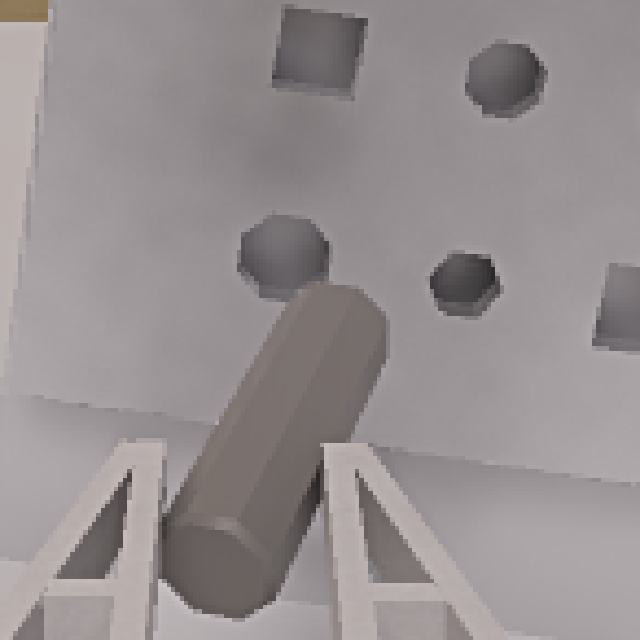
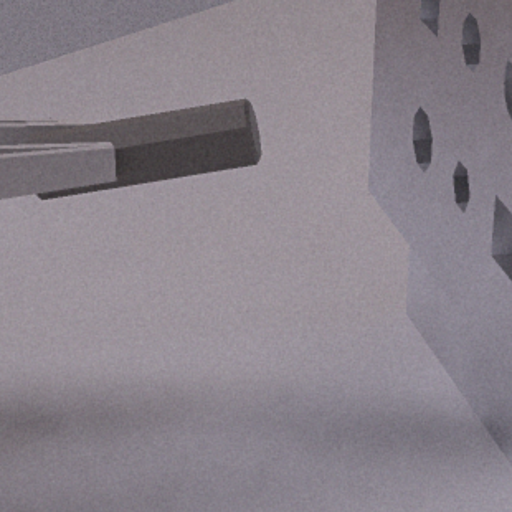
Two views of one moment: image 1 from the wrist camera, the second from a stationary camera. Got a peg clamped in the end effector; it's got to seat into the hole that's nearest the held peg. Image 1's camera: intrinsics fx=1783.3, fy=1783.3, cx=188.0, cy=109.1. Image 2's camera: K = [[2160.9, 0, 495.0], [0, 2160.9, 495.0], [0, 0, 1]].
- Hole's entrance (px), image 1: (284, 258)
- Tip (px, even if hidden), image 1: (339, 325)
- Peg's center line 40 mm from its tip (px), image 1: (213, 567)
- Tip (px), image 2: (255, 130)
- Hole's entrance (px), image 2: (422, 139)
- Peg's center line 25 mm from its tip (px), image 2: (117, 153)
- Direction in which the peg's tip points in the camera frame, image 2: [0.99, -0.16, -0.04]
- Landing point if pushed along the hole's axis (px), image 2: (431, 120)
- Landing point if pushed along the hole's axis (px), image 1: (326, 223)

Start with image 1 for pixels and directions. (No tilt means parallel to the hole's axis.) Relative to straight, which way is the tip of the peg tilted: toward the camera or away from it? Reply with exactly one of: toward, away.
toward

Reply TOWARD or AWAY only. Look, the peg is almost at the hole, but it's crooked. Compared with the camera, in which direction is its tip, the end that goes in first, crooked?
TOWARD

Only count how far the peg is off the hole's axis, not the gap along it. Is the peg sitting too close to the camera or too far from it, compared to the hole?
Too close

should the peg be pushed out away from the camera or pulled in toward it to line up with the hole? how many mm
pushed out away from the camera, 4 mm

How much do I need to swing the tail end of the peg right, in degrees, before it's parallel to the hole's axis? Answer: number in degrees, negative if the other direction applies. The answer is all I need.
+19.4

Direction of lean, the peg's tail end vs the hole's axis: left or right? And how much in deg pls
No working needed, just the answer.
Left, 19.4°

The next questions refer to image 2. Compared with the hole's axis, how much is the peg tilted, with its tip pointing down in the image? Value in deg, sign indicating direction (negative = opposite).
-5.8

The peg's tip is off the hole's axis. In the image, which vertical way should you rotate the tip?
Down
